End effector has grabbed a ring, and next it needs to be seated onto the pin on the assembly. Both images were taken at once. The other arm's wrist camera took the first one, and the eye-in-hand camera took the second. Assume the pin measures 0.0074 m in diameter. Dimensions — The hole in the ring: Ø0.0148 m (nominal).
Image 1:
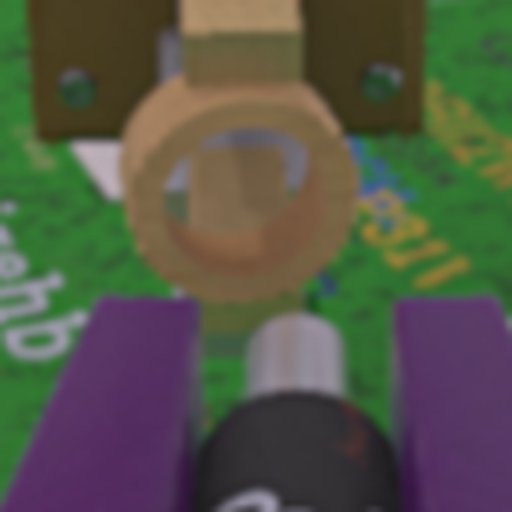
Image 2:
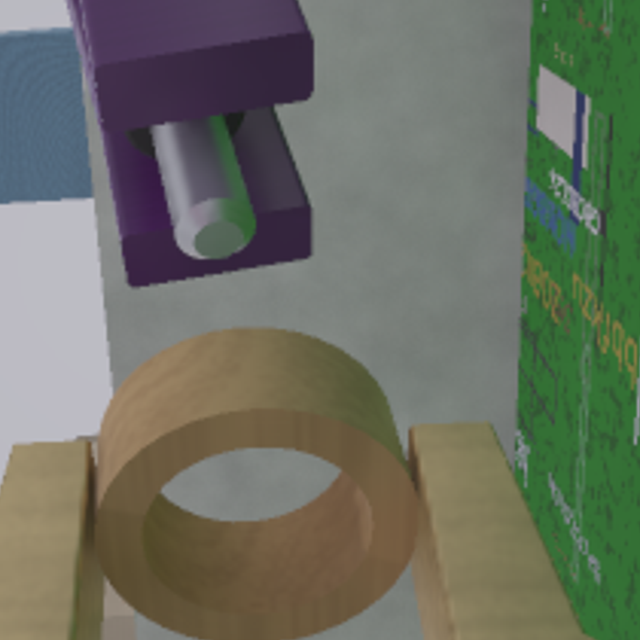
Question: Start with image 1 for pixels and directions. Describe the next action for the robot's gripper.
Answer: Tilt the ring's rear end 12.4 degrees to the right and 5.3 degrees away from the viewer, pivoting on its leading end. Move the ring 5 mm to the right. Then push it straight on.
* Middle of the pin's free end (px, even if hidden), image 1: (296, 351)
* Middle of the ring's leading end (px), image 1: (246, 203)
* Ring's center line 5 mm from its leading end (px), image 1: (236, 180)
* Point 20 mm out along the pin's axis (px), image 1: (296, 254)
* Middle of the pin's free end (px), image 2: (218, 240)
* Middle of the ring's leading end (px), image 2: (245, 445)
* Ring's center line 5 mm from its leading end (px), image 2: (251, 495)
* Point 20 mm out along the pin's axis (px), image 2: (265, 413)
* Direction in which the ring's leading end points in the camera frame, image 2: [-0.02, -0.53, 0.85]
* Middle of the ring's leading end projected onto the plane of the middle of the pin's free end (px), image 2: (186, 207)
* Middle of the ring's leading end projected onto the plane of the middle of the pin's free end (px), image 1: (236, 320)
